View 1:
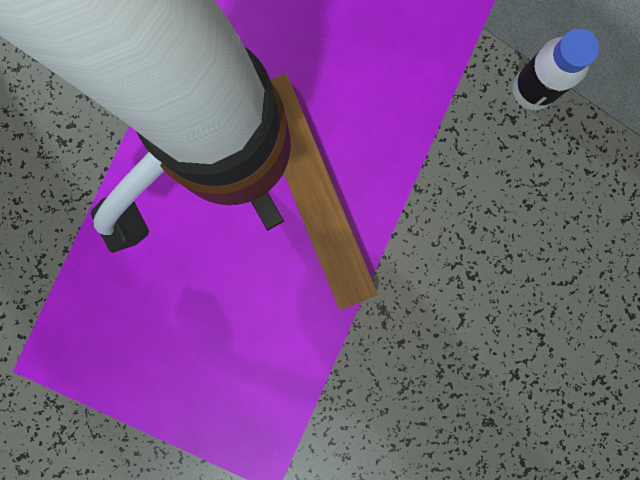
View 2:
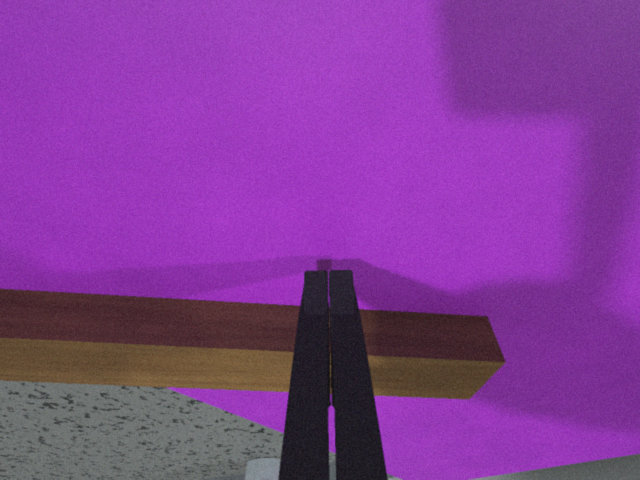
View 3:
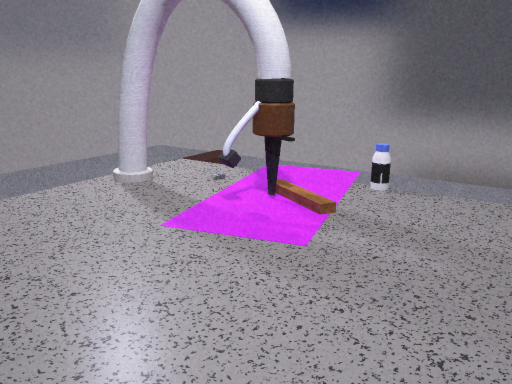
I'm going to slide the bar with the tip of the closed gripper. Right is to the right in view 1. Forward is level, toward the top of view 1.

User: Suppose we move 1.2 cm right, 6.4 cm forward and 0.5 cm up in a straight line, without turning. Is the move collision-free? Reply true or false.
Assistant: false
